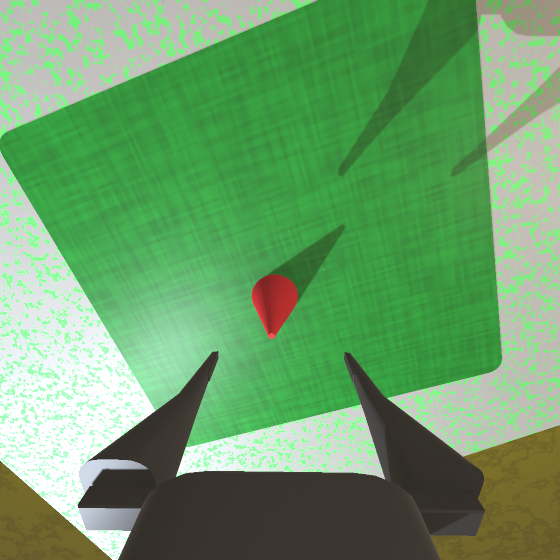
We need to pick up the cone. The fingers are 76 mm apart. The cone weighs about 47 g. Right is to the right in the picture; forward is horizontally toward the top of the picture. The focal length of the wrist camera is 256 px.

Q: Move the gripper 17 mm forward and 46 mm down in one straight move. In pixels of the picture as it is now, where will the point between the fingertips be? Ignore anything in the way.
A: (282, 299)

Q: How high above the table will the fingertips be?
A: 66 mm

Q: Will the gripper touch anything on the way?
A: No.
